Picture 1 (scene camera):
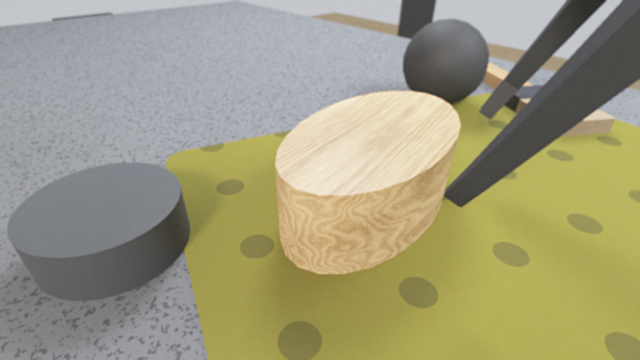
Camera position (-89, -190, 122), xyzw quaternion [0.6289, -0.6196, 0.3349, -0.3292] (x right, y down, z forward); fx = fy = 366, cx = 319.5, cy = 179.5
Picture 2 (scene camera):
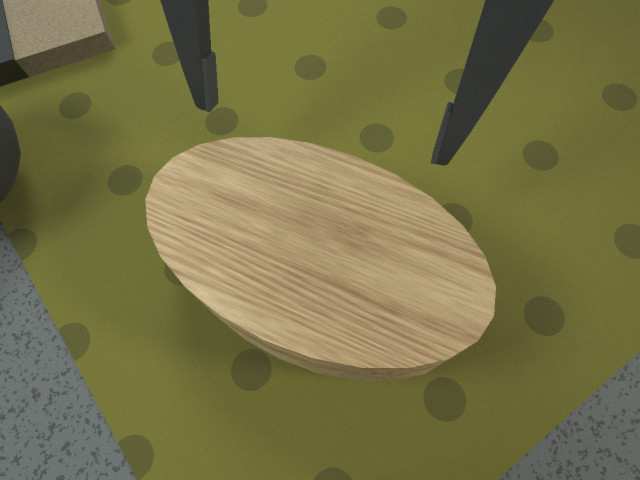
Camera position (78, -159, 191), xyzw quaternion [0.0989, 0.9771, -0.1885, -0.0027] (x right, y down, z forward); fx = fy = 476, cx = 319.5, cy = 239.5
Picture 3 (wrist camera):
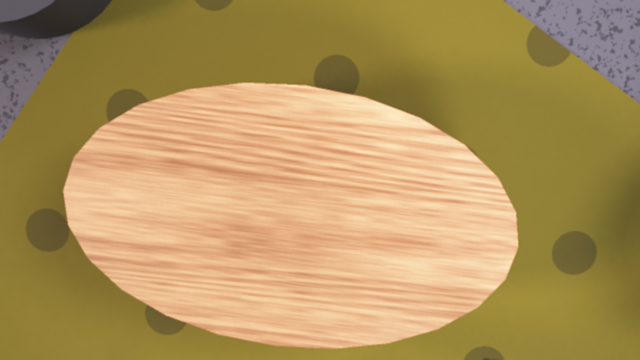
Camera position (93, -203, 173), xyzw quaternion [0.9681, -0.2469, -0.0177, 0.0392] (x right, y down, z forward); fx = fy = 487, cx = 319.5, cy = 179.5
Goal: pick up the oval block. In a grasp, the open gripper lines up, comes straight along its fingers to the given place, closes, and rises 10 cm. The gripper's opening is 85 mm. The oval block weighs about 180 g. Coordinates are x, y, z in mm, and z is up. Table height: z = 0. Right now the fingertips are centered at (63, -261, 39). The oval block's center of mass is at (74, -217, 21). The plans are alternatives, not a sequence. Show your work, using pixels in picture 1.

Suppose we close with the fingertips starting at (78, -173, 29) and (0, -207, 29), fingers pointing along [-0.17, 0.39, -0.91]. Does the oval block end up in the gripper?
Open fingertips: (288, 148) and (368, 259)
Their height above the table: 29 mm
Way in: a finger hits the oval block at (305, 121).
Answer: No.

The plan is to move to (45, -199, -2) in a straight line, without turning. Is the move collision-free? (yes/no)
Path of the gripper's tip: (471, 148) to (337, 236)
Height above the table: 39 mm to -2 mm
After 18 mm, a finger hits the oval block at (451, 129).
Answer: no

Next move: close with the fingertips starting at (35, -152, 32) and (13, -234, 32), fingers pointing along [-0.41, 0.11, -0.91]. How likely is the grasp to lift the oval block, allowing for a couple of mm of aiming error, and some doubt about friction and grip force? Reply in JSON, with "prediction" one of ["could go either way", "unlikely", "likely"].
Open fingertips: (229, 191) and (438, 229)
Their height above the table: 32 mm
Way in: clear.
The fingers overlap it by 13 mm from their tips.
They meet a corner or a slope.
That's too steep for friction to hold.
Answer: {"prediction": "unlikely"}

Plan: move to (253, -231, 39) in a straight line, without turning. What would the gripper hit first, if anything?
Path of the gripper's tip: (471, 148) to (367, 45)
Height above the table: 39 mm to 39 mm
After 15 mm, a finger hits the oval block at (431, 168).
Answer: The oval block

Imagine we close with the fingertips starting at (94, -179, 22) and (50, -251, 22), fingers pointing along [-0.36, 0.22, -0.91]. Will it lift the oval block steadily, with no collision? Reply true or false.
Open fingertips: (300, 146) and (450, 194)
Their height above the table: 22 mm
Way in: clear.
The fingers overlap it by 24 mm from their tips.
Width at the pads: 71 mm
Once gripped, the pads press on it head-on.
Weight: about 180 g
Center of mass: (372, 166)
The pads can hold that.
Answer: true

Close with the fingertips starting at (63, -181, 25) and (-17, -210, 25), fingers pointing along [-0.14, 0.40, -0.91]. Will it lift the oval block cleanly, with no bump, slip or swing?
Open fingertips: (302, 171) and (383, 310)
Their height above the table: 25 mm
Way in: a finger hits the oval block at (326, 135).
Answer: No
